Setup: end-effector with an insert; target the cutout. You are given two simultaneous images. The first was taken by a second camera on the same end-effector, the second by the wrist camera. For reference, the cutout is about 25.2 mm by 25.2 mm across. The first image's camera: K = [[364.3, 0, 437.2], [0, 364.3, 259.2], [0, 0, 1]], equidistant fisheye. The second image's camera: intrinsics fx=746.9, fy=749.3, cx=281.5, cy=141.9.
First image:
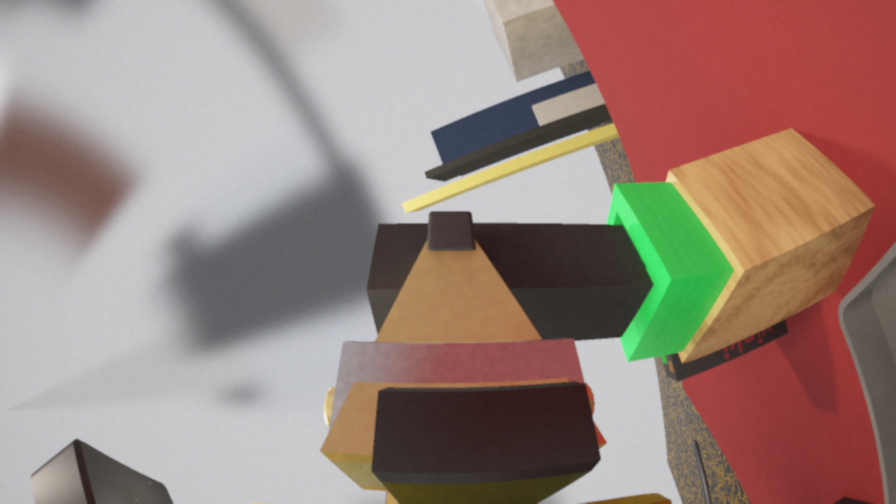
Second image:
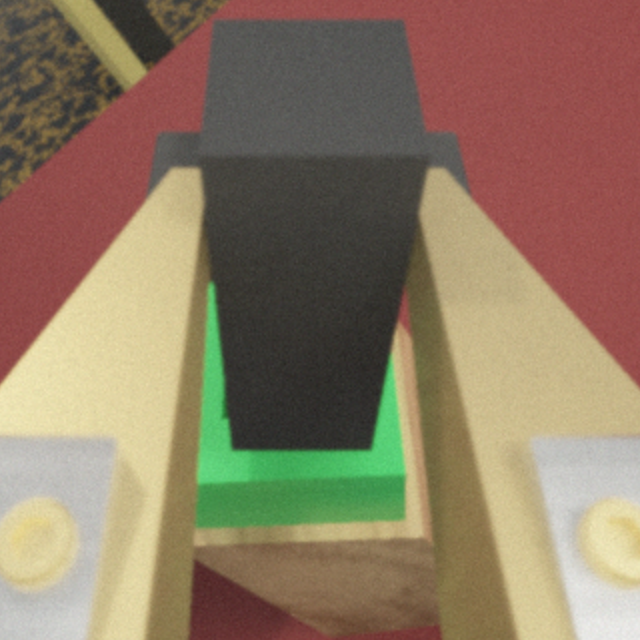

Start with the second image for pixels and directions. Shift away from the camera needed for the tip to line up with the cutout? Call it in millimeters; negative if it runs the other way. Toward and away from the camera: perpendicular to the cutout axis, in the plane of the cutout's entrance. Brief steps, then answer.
The second image: tip at (300,385), cutout at (289,353)
The first image: tip at (623,281), cutout at (621,266)
Let g be the gap along the axis, d the offset away from the second image's camera, and s the offset to the right in the second image
s ≈ 0.9 mm
In the second image it looks -5.9 mm out along the axis: 0.5 g + 0.86 d - 0.01 s = -5.9
In the first image it looks -0.2 mm out along the axis: 0.91 g + 0.32 d - 0.25 s = -0.2
Solving: g = 3.1 mm, d = -8.6 mm
Final answer: 8.6
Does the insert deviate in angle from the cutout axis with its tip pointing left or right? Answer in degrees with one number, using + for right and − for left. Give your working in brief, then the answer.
Tip at (300,385)
50 mm back along its center line: (306,206)
If it were straight, that would be at (266,207)
The difference has a component of 40.1 px right
At about 7.34 px/mm, that's 40.1 / 7.34 = 5.5 mm
Its rear end leans asin(5.5 / 50) = 6° that way, so its tip points left
Final answer: -6
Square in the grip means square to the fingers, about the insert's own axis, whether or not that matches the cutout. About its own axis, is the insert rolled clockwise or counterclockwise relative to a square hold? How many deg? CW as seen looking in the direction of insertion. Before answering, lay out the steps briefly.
Across its tip, its midline runs from (234,385) to (366,385)
Square in the fingers, that would run from (234,385) to (366,385)
So it's rolled about 0°
Final answer: 0°
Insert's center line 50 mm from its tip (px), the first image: (458,284)
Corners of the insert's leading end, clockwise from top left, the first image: (622,224), (654,284), (621,337), (600,279)
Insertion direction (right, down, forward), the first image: [0.99, -0.09, -0.08]
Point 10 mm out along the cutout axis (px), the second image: (283,325)
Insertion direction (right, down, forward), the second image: [0.11, 0.71, 0.70]
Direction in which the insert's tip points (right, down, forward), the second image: [0.00, 0.71, 0.70]
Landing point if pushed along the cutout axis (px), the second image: (301,393)
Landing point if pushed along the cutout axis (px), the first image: (632,280)
